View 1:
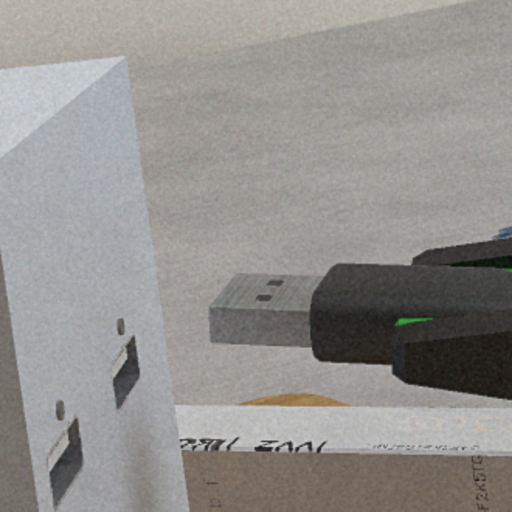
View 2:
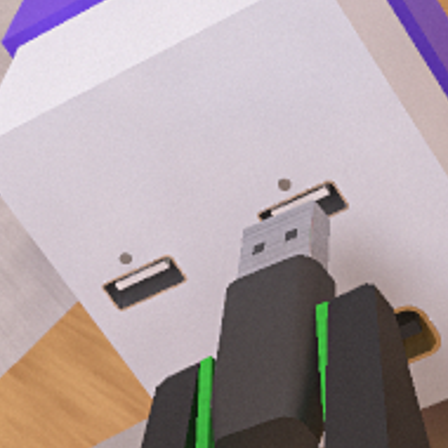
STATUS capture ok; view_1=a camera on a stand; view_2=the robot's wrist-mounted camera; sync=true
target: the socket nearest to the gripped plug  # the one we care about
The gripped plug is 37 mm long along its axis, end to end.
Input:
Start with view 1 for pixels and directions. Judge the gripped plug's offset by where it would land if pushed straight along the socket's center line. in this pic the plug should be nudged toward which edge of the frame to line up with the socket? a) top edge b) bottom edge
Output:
b

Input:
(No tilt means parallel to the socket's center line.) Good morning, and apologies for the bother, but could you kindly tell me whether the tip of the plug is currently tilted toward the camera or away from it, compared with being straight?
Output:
Away

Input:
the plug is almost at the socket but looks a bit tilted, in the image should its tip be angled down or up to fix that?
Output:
its tip should be angled down.

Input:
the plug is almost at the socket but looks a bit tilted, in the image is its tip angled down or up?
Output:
its tip is angled up.

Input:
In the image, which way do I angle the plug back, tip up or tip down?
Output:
Tip down
